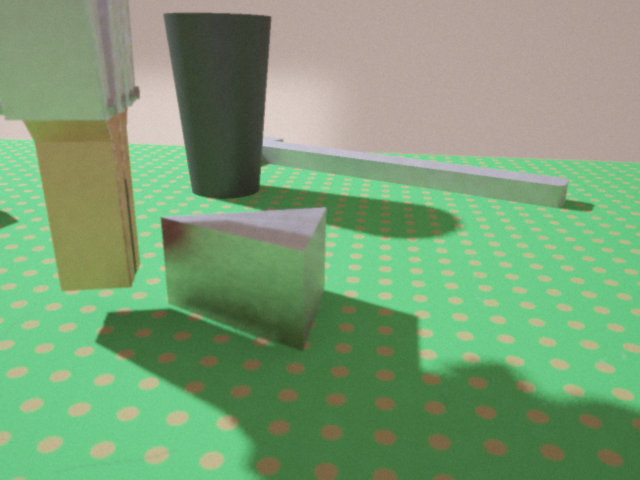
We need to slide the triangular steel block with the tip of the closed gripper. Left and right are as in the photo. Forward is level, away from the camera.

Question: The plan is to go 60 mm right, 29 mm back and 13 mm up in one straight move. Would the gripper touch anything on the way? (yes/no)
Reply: yes
